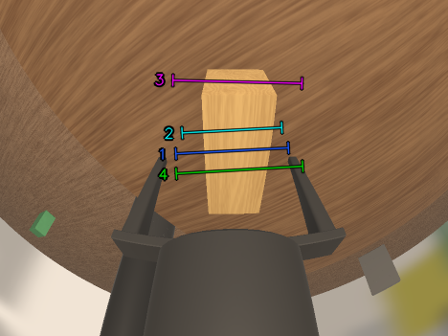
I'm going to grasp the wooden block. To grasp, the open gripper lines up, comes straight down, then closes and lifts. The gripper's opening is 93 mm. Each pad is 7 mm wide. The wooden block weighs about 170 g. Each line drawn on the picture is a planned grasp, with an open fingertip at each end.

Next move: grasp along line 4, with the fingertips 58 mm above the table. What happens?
The fingers miss it, and close on air.
